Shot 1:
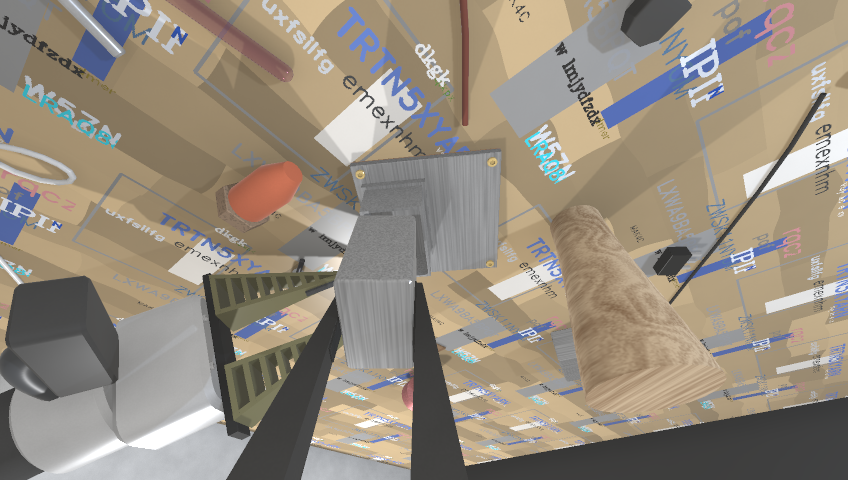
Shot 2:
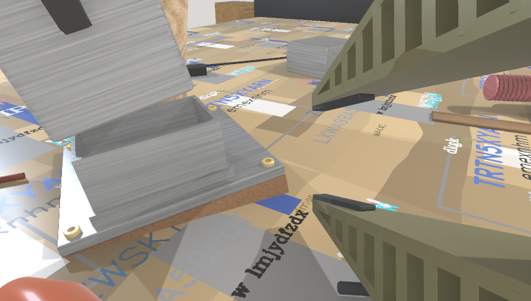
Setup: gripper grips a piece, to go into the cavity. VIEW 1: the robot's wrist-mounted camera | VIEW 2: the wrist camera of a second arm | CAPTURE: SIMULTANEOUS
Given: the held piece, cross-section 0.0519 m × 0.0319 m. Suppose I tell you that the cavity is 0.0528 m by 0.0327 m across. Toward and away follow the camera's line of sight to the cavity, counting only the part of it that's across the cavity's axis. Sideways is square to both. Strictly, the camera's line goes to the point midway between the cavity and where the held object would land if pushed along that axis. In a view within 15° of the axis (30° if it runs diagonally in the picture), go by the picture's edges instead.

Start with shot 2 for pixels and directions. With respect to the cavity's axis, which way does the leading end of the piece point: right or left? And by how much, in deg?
10 degrees right

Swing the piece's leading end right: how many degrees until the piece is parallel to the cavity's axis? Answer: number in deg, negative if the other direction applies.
-10

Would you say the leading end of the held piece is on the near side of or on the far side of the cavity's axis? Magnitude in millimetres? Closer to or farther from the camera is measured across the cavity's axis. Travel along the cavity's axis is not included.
4.1 mm to the near side

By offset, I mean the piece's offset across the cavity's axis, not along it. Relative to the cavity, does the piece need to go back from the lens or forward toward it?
Back from the lens, 4.1 mm.

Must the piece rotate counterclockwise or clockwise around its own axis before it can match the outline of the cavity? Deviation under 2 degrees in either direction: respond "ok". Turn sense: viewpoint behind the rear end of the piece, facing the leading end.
counterclockwise
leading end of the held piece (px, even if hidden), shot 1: [388, 255]
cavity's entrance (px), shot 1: [397, 246]
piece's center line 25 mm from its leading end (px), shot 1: [384, 281]
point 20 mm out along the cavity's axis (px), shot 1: [395, 269]
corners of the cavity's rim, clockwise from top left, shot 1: [362, 213], [419, 208], [428, 274], [379, 278]
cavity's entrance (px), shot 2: [143, 122]
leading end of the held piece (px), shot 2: [126, 101]
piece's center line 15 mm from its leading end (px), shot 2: [106, 65]
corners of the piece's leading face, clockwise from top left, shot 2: [66, 112], [181, 69], [193, 89], [54, 143]
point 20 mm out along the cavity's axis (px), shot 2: [129, 76]
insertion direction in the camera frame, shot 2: [0.09, 0.86, 0.50]
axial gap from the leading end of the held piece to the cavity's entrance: 11.9 mm
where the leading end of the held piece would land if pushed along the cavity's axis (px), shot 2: [134, 128]
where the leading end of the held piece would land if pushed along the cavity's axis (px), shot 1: [390, 242]
